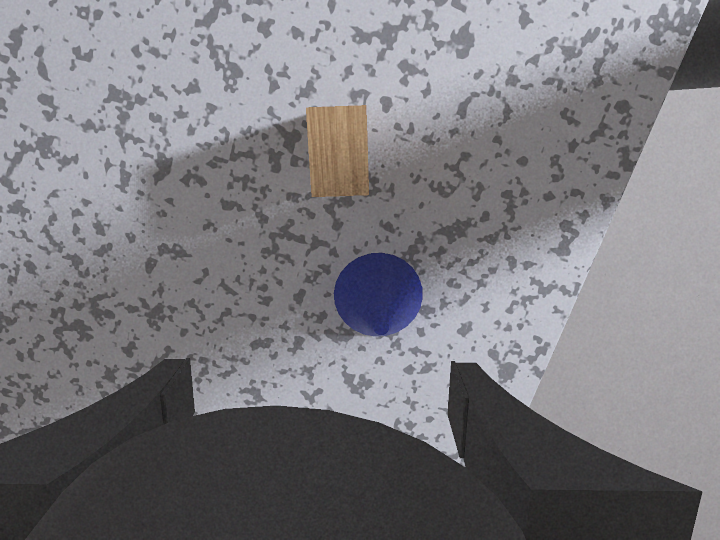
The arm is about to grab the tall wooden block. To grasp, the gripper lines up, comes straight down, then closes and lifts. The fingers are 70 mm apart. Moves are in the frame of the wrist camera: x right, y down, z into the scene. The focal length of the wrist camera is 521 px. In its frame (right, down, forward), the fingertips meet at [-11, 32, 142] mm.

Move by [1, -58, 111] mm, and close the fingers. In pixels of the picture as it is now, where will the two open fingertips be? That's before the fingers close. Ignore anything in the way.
[268, 214] and [412, 216]

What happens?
The fingers miss it, and close on air.
